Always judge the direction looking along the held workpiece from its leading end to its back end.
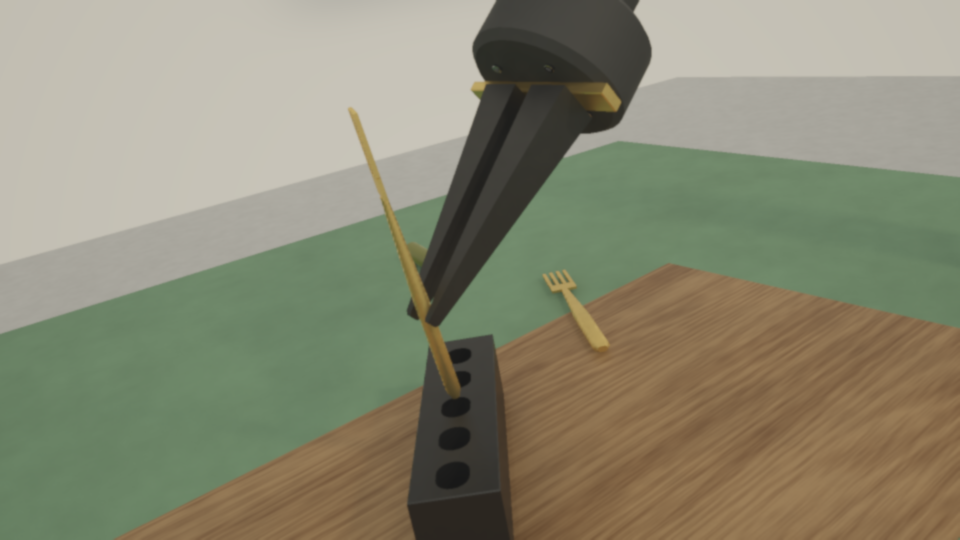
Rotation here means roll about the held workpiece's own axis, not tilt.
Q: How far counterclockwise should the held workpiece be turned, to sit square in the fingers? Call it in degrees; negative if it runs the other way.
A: -26
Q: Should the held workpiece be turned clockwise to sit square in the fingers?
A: yes
